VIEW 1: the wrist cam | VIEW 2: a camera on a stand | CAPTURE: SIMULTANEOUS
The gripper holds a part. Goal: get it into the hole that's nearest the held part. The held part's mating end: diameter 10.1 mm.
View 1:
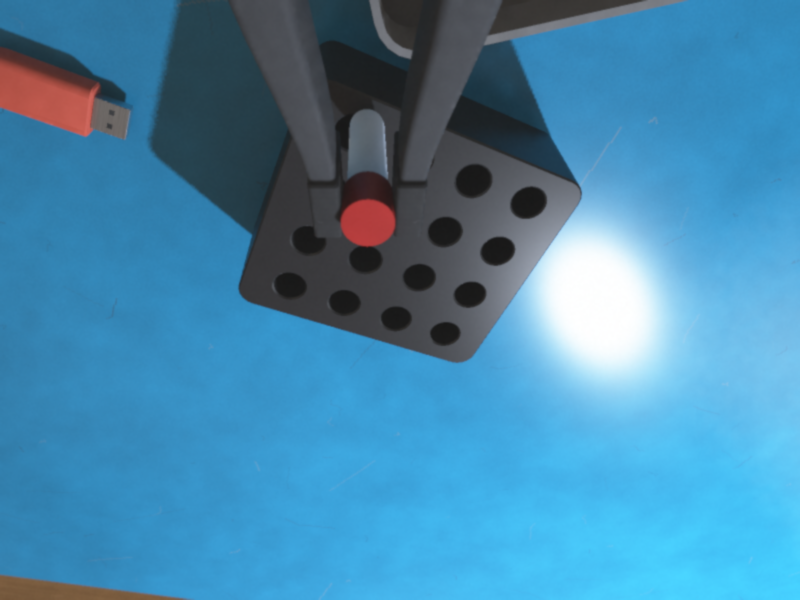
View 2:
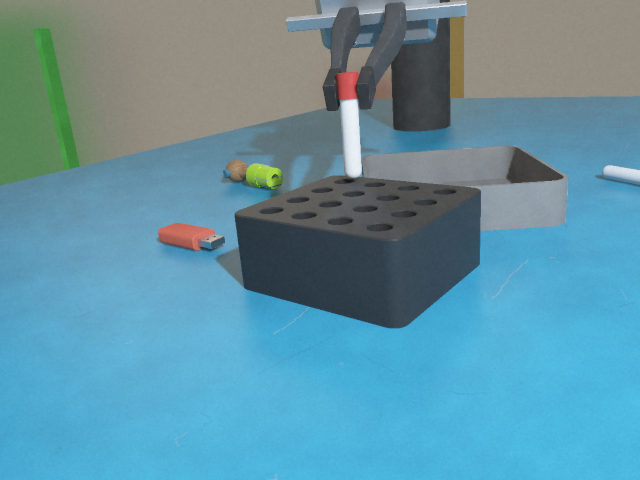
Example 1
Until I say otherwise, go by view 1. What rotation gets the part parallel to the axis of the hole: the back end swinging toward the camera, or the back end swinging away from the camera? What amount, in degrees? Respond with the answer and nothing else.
0°

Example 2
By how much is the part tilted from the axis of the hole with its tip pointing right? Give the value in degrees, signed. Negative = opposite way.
0

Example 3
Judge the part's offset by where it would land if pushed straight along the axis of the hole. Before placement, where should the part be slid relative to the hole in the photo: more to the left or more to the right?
It should be slid more to the left.

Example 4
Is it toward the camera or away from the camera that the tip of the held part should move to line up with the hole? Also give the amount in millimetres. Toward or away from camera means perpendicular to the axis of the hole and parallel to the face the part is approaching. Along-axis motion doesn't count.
4.4 mm away

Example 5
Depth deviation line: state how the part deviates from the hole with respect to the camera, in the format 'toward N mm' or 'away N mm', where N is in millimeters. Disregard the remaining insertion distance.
toward 4.4 mm

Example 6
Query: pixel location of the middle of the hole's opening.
x=352, y=133

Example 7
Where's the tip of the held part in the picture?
x=367, y=120

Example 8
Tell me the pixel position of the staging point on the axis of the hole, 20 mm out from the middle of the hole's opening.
x=351, y=162

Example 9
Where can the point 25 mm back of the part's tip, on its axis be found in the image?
x=367, y=157

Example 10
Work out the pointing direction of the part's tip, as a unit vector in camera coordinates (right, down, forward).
[-0.05, -0.62, 0.79]

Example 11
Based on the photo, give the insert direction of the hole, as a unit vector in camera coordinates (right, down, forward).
[-0.05, -0.62, 0.79]

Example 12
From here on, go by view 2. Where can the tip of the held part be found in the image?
x=353, y=178

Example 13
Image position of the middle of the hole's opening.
x=344, y=181

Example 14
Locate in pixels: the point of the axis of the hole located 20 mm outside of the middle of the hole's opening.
x=342, y=146

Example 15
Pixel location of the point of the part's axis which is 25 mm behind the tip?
x=350, y=135

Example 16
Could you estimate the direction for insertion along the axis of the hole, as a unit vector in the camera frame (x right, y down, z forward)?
[0.08, 0.94, 0.33]

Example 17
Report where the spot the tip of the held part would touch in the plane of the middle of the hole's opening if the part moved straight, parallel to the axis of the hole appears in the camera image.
x=353, y=179

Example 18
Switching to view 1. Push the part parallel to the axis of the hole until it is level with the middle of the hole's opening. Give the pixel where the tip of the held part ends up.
x=367, y=120
